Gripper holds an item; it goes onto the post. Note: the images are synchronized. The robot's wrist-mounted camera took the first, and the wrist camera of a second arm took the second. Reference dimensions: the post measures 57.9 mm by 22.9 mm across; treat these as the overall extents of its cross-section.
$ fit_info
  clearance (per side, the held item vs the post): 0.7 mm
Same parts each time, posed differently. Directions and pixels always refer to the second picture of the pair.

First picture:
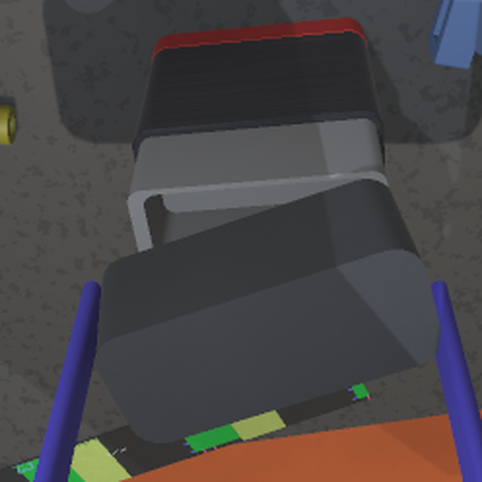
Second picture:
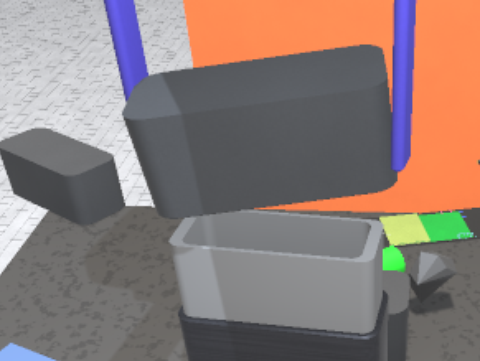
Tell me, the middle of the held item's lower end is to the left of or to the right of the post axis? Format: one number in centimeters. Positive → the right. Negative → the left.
0.13
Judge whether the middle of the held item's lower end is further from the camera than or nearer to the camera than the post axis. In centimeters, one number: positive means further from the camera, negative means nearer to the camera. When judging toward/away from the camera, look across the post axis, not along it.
0.22
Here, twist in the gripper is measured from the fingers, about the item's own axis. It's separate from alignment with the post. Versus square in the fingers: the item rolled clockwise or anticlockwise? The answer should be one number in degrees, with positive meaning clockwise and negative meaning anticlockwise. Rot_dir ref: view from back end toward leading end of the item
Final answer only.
-18
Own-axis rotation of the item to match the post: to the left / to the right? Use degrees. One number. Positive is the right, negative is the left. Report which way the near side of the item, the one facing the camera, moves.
-12
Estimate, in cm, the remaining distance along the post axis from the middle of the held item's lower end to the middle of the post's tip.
1.50 cm

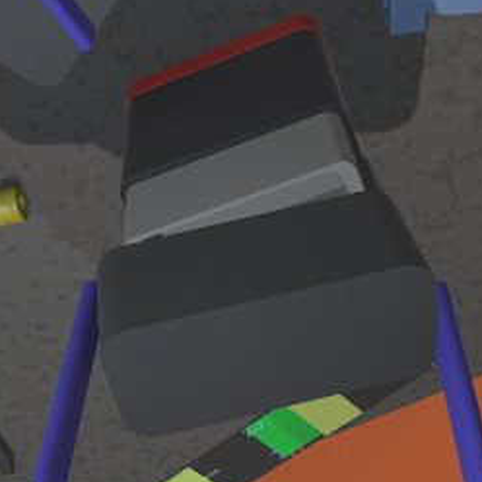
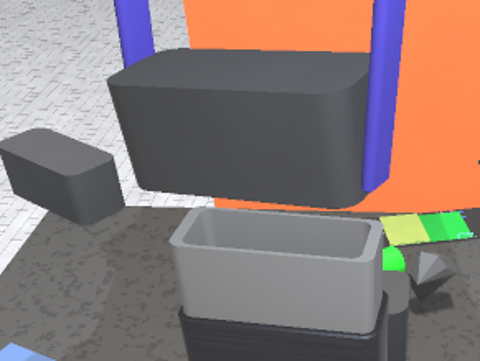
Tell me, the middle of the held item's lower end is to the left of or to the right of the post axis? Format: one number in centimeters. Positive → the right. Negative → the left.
-0.27
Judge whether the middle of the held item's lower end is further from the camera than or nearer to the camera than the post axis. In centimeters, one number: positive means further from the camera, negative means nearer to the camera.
-0.41
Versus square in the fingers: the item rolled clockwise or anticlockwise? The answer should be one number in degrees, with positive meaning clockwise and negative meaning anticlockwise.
-9
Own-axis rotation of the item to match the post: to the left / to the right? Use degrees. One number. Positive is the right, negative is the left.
12
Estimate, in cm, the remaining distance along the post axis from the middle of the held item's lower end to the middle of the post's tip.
1.94 cm

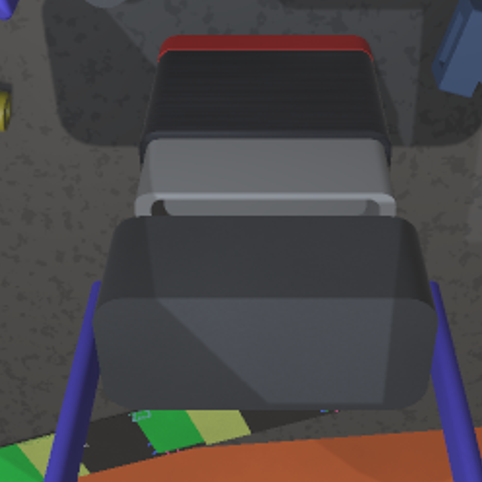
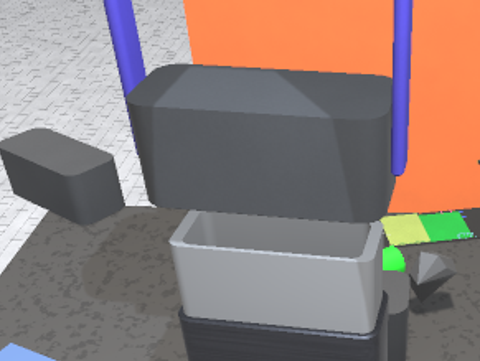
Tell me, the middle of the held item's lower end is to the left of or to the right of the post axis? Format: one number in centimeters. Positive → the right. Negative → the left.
0.00
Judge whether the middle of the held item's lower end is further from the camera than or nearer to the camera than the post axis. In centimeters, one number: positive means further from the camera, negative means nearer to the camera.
0.00
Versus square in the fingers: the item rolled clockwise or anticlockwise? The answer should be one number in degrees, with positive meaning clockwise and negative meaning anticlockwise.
0
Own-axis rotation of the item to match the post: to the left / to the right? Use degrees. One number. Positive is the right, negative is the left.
0
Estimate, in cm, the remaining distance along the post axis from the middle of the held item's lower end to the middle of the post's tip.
1.31 cm

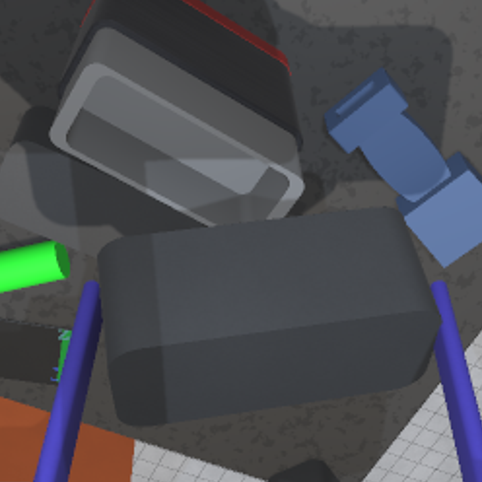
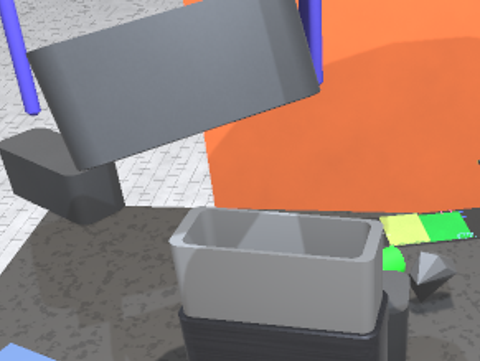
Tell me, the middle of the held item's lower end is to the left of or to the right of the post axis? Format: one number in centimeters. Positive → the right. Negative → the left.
-1.78
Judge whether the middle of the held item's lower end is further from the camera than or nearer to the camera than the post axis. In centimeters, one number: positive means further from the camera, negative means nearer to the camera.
0.66
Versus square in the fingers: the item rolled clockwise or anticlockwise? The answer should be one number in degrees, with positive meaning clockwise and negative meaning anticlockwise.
2
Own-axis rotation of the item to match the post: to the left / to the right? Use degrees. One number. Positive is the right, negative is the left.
-33
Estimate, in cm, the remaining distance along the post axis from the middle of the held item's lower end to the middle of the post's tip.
2.88 cm

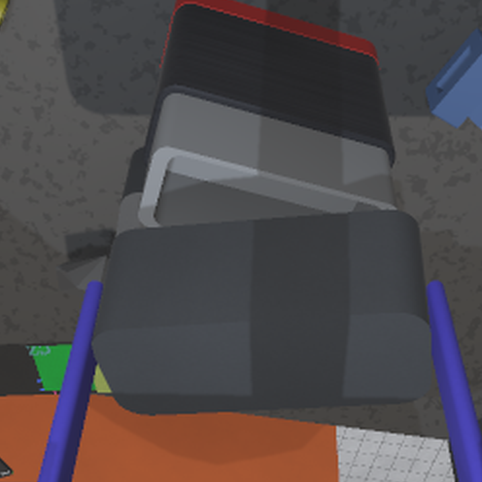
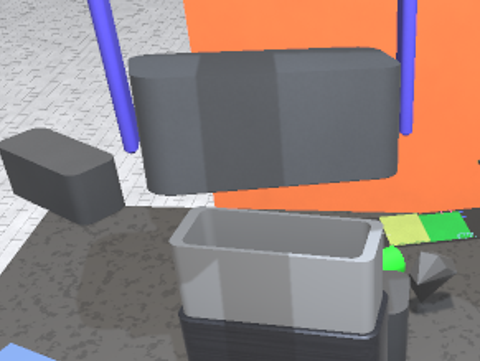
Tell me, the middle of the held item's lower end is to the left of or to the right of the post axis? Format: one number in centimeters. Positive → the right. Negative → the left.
-0.01
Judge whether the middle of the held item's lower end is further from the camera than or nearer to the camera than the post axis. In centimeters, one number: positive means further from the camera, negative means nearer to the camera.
-0.06
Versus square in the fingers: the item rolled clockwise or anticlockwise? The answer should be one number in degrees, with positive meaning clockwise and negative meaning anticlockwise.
-8
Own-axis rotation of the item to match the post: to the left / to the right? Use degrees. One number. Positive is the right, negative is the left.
-25
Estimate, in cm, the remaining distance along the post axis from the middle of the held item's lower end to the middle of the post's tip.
1.92 cm
